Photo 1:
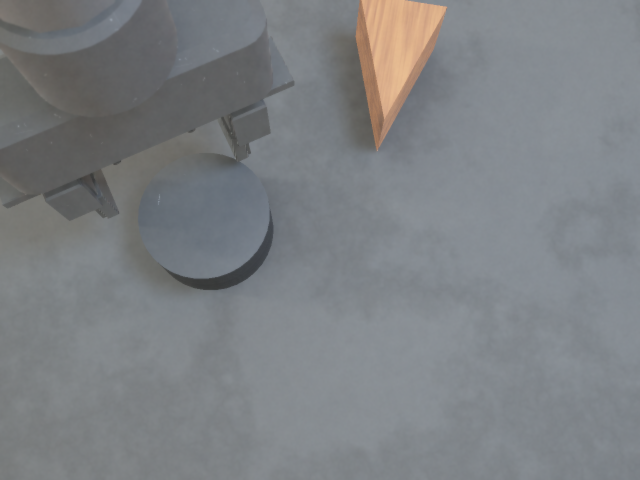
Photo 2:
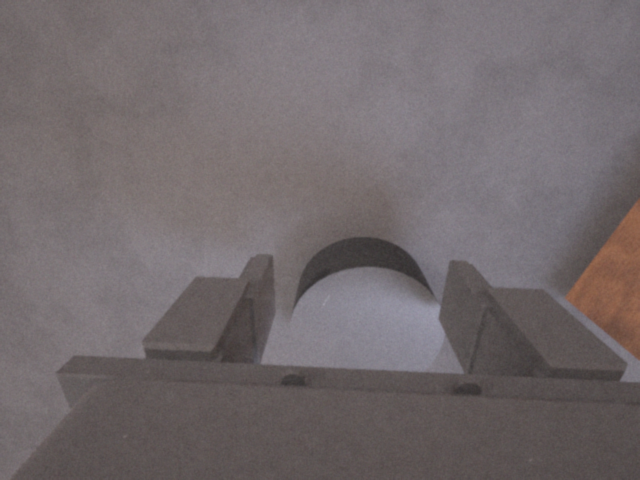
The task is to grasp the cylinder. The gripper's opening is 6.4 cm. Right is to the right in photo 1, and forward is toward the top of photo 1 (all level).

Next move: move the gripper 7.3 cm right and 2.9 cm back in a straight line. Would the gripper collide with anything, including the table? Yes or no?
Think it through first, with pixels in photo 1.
Path of the gripper's tip: (169, 165) to (311, 220)
Height above the table: 4.0 cm to 4.0 cm
Nothing is in the way.
Answer: No
